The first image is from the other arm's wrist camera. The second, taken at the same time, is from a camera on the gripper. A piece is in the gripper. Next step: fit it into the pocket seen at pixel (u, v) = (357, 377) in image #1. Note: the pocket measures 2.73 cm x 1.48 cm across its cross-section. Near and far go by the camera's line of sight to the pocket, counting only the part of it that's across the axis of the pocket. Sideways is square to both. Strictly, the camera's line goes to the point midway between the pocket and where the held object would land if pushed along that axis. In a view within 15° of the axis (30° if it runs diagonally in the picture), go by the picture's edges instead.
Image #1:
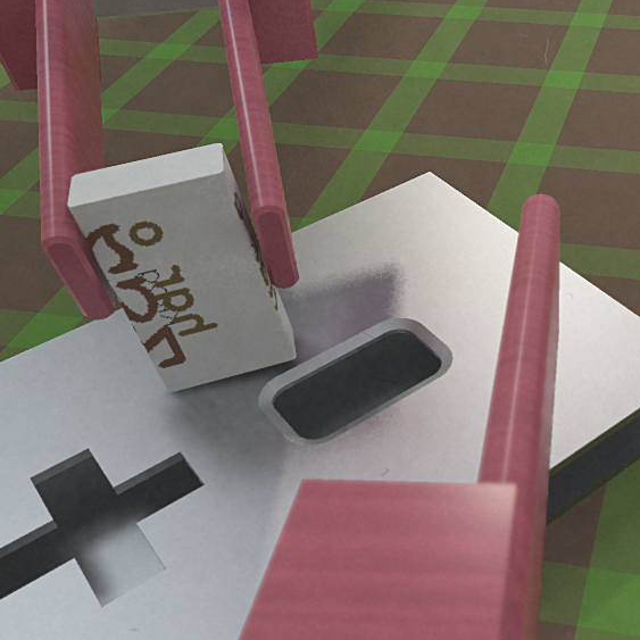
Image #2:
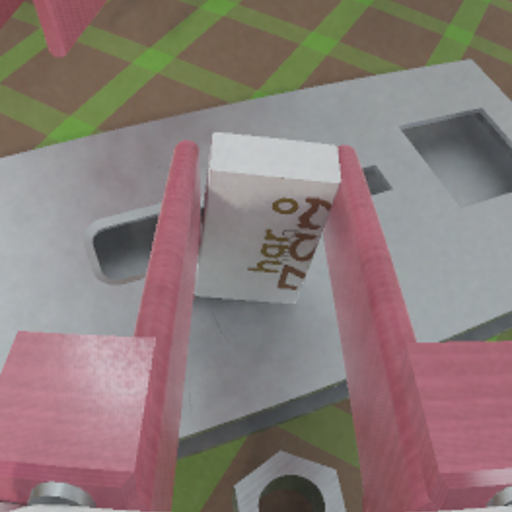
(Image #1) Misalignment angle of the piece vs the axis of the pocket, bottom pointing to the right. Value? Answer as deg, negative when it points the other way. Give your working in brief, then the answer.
Bottom at (231, 358)
30 mm back along its center line: (166, 215)
If it were straight, that would be at (178, 213)
The difference has a component of 12.3 px to the left
At about 7.14 px/mm, that's 12.3 / 7.14 = 1.7 mm
Its tail end leans asin(1.7 / 30) = 3° that way, so its bottom points to the right
So: 3
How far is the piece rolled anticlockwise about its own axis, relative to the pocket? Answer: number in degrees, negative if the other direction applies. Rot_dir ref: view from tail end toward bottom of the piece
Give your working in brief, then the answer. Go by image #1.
Across its bottom, its midline runs from (167, 375) to (294, 342)
Matched to the pocket, that would run from (172, 391) to (287, 328)
So it's rolled about 23° clockwise
So: -23
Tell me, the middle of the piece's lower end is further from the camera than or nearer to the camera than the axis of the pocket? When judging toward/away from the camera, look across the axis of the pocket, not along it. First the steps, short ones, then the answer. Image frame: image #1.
Image #1: bottom at (231, 358), pocket at (357, 377)
Image #2: bottom at (245, 282), pocket at (156, 238)
Let g be the gap along the axis, d the offset away from image #1's camera, and s the offset to the right in image #1
s ≈ -18.7 mm
In image #1 it looks 8.2 mm out along the axis: 0.73 g + 0.68 d + 0.05 s = 8.2
In image #2 it looks -10.2 mm out along the axis: 0.61 g - 0.79 d + 0.03 s = -10.2
Solving: g = 0.7 mm, d = 12.7 mm
So: further
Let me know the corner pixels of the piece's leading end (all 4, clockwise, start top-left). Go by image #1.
(167, 358), (291, 326), (296, 358), (167, 393)
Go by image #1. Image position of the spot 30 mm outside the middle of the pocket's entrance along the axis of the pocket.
(322, 232)
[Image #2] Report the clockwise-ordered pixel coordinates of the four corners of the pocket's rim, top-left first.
(88, 229), (202, 199), (225, 247), (105, 281)
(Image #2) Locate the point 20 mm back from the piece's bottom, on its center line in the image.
(260, 222)
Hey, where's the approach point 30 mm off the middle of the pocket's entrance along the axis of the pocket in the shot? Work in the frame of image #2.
(151, 139)
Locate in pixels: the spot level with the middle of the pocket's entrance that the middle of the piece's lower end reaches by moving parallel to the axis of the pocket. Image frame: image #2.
(245, 284)
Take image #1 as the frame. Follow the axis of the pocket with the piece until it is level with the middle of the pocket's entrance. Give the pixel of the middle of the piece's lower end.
(232, 362)
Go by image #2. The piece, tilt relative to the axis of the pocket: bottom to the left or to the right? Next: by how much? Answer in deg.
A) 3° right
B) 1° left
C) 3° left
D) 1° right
C
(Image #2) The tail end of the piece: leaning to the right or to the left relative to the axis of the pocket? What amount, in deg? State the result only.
3° right
